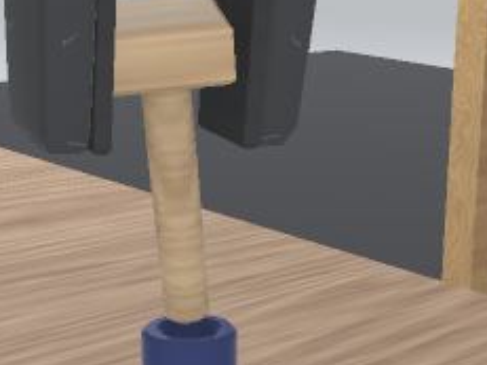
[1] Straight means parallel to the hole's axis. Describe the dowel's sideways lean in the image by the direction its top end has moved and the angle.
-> Left, 4.4°

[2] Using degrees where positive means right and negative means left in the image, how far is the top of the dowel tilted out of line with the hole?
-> -4.4°

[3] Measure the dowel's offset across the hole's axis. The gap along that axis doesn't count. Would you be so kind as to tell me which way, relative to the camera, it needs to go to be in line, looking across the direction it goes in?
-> Toward the camera

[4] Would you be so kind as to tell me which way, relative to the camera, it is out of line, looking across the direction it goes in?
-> Away from the camera

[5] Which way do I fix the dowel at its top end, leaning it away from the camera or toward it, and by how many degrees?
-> Away from the camera, 10.1°
